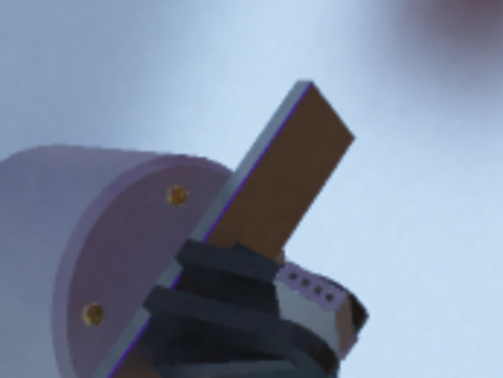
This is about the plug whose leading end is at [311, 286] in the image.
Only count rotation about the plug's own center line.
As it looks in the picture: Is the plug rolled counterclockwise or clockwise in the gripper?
Clockwise
